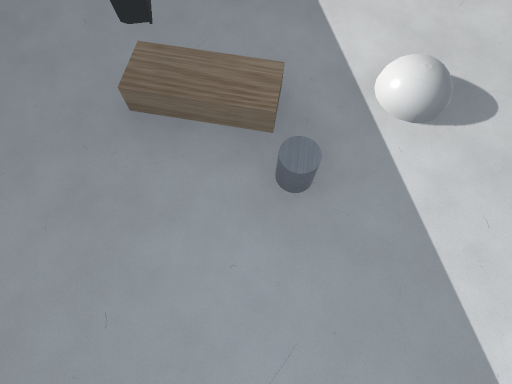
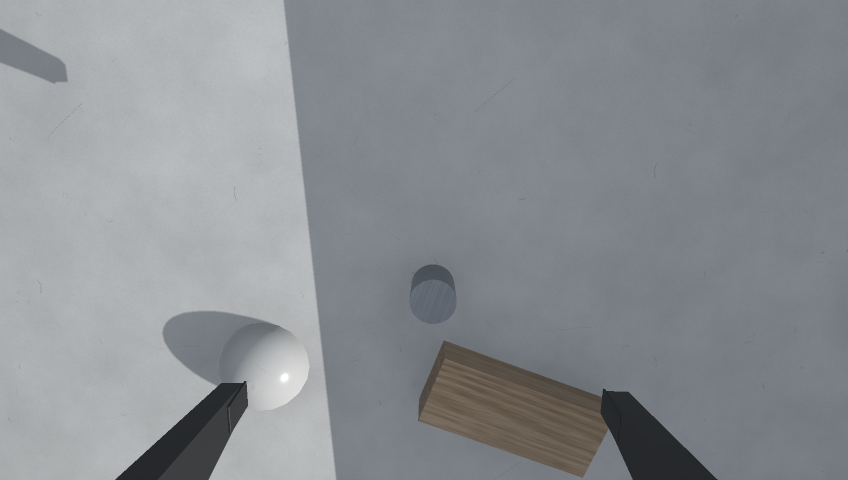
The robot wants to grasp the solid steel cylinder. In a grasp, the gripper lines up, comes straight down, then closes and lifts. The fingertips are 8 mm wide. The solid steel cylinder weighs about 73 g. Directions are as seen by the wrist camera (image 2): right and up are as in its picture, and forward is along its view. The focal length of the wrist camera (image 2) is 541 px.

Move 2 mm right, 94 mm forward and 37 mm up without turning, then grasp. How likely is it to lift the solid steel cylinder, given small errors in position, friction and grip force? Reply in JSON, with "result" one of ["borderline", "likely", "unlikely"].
{"result": "unlikely"}

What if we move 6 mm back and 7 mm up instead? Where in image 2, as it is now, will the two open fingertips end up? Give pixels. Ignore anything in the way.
(241, 375) and (607, 383)

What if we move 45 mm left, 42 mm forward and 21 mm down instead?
(166, 417) and (448, 423)

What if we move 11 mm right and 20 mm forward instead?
(297, 377) and (613, 383)

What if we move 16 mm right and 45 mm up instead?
(298, 247) and (652, 254)
